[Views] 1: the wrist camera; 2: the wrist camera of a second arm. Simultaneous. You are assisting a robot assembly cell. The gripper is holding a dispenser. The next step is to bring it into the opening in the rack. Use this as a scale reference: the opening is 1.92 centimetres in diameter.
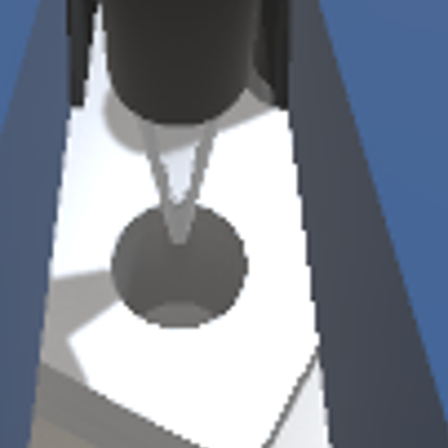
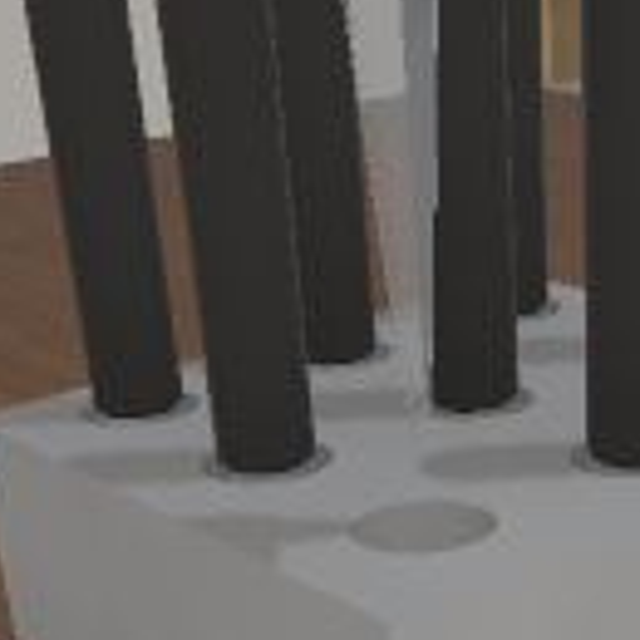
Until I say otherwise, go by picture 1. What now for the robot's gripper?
It's lined up and straight, so slide it straight in.
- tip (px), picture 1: (178,236)
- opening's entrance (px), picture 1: (179,264)
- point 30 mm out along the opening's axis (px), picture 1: (179,193)
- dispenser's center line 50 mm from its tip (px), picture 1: (178,85)
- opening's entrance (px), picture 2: (423,526)
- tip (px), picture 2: (421,452)
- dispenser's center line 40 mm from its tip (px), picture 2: (397,104)
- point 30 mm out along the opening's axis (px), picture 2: (406,283)
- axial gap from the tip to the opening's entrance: 9.1 mm
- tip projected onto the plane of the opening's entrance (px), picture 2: (426,522)
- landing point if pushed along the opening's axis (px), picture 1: (178,256)
